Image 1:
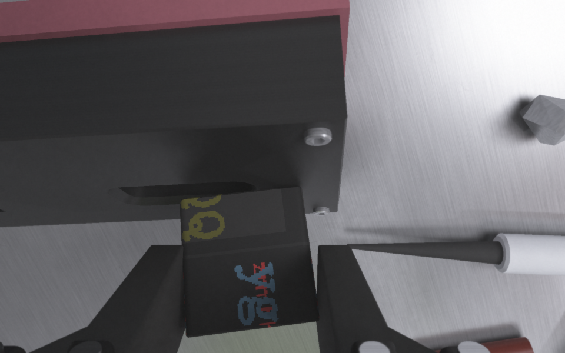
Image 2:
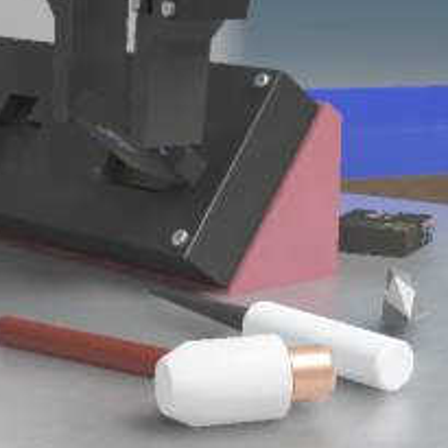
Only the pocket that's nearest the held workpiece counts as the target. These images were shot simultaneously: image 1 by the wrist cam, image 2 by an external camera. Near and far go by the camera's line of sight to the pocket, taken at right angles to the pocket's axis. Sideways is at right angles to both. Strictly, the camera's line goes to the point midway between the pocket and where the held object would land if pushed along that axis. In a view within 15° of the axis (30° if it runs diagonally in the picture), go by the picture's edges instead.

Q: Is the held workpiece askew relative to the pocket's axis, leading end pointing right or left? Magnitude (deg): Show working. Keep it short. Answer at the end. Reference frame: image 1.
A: Leading end at (242, 196)
30 mm back along its center line: (252, 312)
If it were straight, that would be at (241, 313)
The difference has a component of 11.7 px right
At about 4.04 px/mm, that's 11.7 / 4.04 = 2.9 mm
Its back end leans asin(2.9 / 30) = 6° that way, so its leading end points left
Answer: Left, 6°
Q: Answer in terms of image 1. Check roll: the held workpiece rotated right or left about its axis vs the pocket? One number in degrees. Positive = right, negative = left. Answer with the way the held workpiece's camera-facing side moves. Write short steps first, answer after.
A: Across its leading end, its midline runs from (183, 203) to (299, 190)
Matched to the pocket, that would run from (185, 204) to (299, 188)
So it's rolled about 6° right
Answer: 6
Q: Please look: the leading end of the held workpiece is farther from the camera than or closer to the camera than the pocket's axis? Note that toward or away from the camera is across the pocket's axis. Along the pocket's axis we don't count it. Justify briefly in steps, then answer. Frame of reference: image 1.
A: Image 1: leading end at (242, 196), pocket at (185, 194)
Image 2: leading end at (167, 164), pocket at (138, 162)
Let g be the gap along the axis, d the offset away from image 1's camera, and s the offset to the right in image 1
s ≈ 15.2 mm
In image 1 it looks 0.0 mm out along the axis: 0.96 g + 0.28 d - 0.02 s = 0.0
In image 2 it looks -5.8 mm across the axis (down is positive): 1.0 d - 0.07 s = -5.8
Solving: g = 1.7 mm, d = -4.7 mm
Answer: Closer
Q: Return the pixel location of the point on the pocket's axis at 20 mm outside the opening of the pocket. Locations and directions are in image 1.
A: (181, 268)
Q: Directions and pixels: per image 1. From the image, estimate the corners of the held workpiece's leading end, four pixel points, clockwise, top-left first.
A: (180, 198), (300, 185), (298, 195), (187, 207)
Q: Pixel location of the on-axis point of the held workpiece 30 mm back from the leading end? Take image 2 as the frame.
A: (114, 117)
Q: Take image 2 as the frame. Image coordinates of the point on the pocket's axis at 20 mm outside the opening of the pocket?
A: (99, 131)
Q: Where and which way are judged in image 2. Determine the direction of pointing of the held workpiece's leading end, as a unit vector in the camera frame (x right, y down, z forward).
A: [0.49, 0.44, 0.75]
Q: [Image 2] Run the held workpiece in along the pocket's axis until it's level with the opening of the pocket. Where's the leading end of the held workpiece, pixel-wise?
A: (171, 166)
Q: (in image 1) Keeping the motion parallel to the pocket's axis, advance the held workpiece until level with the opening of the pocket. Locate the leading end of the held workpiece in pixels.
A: (242, 191)
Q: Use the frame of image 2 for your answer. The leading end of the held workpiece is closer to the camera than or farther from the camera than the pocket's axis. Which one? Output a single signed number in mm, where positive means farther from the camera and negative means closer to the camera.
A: -14.8
